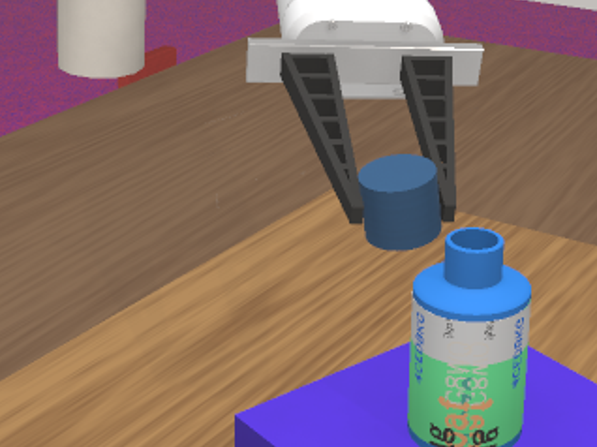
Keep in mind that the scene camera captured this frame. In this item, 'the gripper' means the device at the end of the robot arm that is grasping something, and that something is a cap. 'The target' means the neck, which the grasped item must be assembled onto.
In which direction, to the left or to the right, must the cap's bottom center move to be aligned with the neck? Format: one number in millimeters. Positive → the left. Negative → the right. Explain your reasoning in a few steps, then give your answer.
Bottom at [403, 230], neck at [474, 239]
Gap along the axis ≈ 4.6 mm
Pushed straight on, it lands at [403, 241]
Its miss has a component of 71.4 px to the left
Scale that way ≈ 2.54 px/mm
Offset = 71.4 / 2.54 = 28.1 mm
So: -28.1

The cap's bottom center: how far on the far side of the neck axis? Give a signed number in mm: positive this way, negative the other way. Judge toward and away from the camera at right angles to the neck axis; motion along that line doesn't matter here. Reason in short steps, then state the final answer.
Bottom at [403, 230], neck at [474, 239]
Gap along the axis ≈ 4.6 mm
Pushed straight on, it lands at [403, 241]
Its miss has a component of 4.9 px nearer to the camera
Scale that way ≈ 1.08 px/mm
Offset = 4.9 / 1.08 = 4.5 mm
So: -4.5

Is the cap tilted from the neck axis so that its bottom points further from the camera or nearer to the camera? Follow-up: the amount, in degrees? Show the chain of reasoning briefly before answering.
If it were straight, the cap would be seen about 65° from end-on
It's seen about 59° from end-on
Its tail end leans 65 - 59 = 6° nearer to the camera, so its bottom points further from the camera
So: 6° further
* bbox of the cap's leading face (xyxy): [365, 211, 441, 251]
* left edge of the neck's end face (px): [446, 238]
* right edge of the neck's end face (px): [502, 240]
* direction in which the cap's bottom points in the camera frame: [0.05, 0.91, 0.41]
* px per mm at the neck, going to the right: 2.5
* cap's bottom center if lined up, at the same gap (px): [475, 228]
